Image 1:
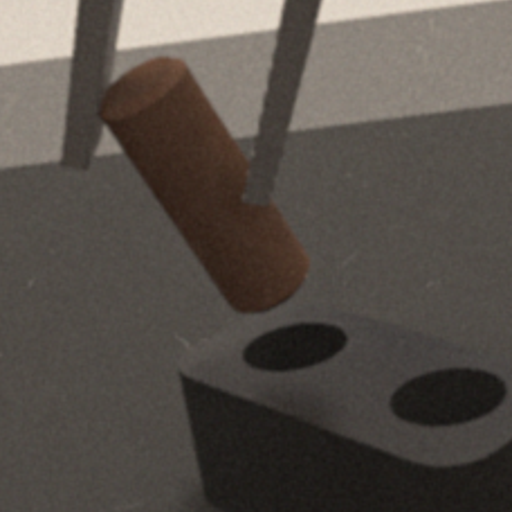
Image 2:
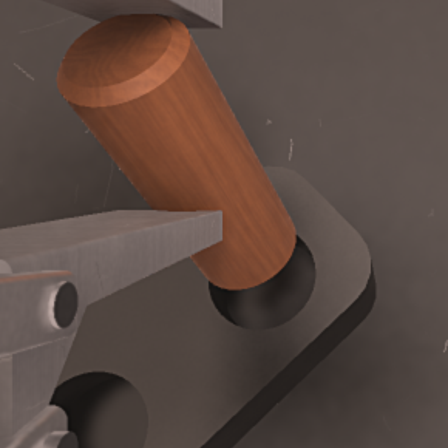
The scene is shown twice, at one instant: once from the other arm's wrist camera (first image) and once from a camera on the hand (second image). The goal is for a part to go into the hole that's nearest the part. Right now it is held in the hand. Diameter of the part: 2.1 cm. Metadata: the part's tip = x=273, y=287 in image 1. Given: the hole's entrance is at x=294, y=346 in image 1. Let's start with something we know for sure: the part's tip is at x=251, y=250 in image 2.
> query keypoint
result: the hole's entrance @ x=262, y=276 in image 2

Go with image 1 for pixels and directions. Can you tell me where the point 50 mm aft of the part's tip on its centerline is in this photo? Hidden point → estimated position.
x=159, y=114
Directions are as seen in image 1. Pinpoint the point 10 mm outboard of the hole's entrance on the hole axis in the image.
x=287, y=306
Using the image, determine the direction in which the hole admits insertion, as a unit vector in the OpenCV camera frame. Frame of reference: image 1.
[0.14, 0.94, 0.30]
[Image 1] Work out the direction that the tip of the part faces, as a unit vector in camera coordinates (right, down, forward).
[0.44, 0.77, 0.46]
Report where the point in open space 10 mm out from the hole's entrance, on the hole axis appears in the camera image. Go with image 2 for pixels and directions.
x=254, y=267
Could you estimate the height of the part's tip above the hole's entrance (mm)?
15.2 mm
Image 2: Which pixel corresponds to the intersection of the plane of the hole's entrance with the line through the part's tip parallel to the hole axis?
x=264, y=265
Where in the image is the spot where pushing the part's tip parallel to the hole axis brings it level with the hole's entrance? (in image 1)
x=284, y=347
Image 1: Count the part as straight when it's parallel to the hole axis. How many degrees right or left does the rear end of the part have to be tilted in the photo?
19.9° right.
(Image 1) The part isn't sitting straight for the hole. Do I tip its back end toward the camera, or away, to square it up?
Away
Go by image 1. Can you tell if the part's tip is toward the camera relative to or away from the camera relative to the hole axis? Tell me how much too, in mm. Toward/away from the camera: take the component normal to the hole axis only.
away, 0.5 mm
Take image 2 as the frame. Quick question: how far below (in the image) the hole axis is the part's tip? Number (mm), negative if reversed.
-2.5
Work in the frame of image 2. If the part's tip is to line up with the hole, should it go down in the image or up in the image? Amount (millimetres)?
down, 2.5 mm
